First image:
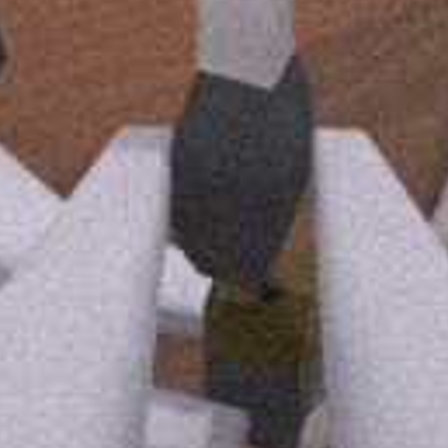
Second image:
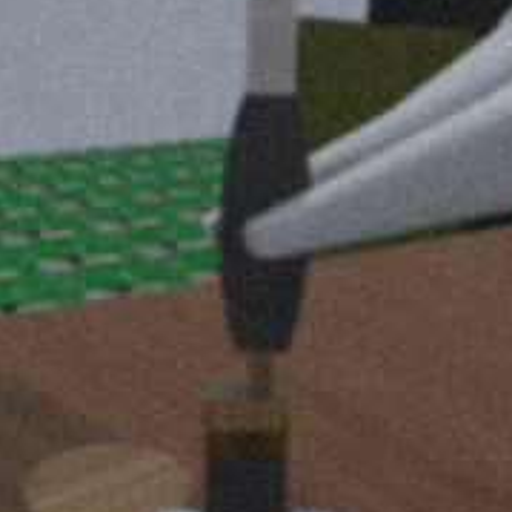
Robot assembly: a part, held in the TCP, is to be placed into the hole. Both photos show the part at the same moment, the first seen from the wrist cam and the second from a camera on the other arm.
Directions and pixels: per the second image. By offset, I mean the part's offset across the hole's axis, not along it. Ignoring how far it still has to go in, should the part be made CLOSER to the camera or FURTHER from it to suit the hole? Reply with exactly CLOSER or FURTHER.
FURTHER
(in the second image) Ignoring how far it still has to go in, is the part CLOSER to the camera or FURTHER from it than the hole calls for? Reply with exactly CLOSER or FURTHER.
CLOSER
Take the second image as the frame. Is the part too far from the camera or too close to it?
Too close to the camera, by 3 mm.
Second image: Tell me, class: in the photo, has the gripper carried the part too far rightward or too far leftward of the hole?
It has carried it too far rightward.
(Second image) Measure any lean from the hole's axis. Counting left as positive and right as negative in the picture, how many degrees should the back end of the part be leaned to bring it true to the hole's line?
2°
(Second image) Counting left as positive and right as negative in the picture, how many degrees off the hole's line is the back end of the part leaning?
-2°
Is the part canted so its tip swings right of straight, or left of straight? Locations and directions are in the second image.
Left
